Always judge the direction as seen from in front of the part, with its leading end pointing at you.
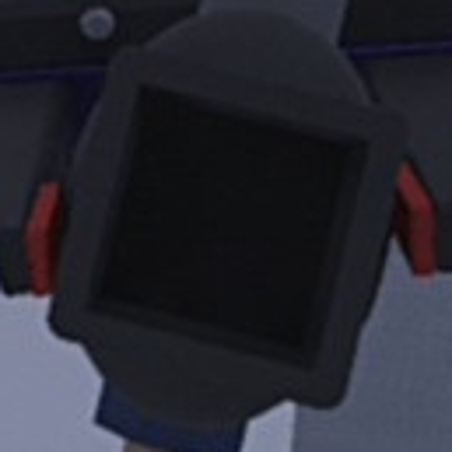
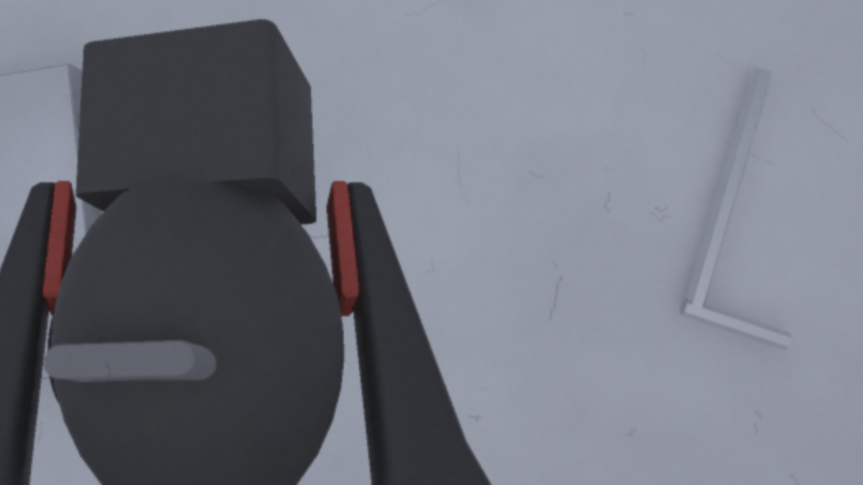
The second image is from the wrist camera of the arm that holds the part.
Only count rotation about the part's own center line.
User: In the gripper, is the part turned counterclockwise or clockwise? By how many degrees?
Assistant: Clockwise, 17.8°
